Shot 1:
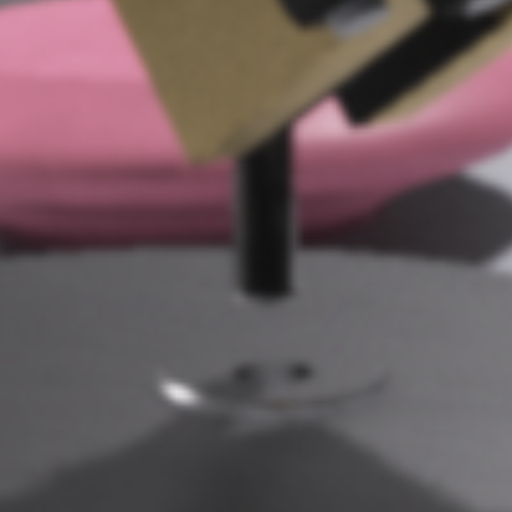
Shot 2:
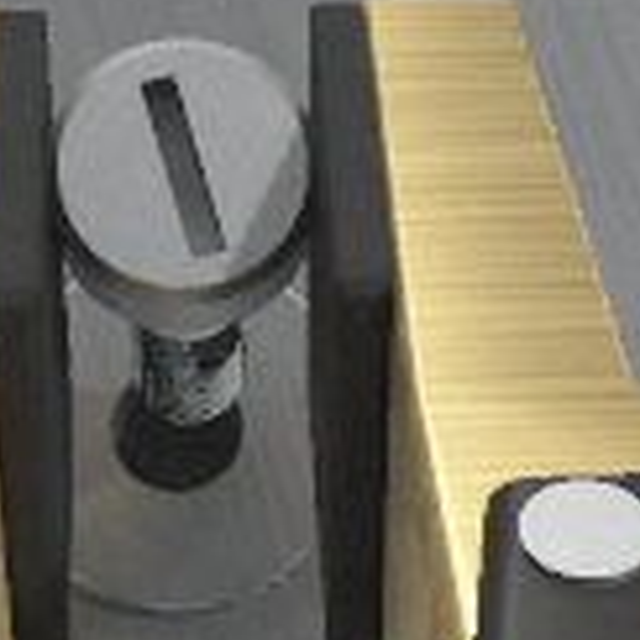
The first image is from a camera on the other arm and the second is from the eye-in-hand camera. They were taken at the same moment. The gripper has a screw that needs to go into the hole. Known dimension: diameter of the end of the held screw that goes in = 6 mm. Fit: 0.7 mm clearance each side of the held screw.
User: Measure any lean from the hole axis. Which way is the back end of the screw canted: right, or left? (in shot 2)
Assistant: It's canted right.
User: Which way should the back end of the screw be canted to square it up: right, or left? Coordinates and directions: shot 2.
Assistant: It should be canted left.
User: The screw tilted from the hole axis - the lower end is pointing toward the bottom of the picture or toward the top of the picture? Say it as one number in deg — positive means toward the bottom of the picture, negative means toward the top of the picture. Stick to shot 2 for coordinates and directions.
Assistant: 0
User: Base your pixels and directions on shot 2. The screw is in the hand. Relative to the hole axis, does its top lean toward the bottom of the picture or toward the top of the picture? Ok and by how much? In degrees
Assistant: 0°
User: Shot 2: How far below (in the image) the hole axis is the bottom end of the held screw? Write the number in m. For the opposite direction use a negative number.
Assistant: -0.002
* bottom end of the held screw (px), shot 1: (265, 296)
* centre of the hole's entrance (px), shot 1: (273, 372)
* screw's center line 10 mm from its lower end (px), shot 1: (264, 190)
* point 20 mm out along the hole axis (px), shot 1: (268, 159)
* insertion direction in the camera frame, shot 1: [0.08, 0.97, 0.23]
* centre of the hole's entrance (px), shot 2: (177, 427)
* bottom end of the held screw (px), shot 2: (189, 370)
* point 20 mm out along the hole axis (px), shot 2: (161, 345)
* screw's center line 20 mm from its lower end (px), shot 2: (186, 275)
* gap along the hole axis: 0.007 m
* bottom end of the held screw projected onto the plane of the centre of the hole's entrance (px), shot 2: (194, 396)
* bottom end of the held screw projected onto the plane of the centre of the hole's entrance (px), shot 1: (266, 367)
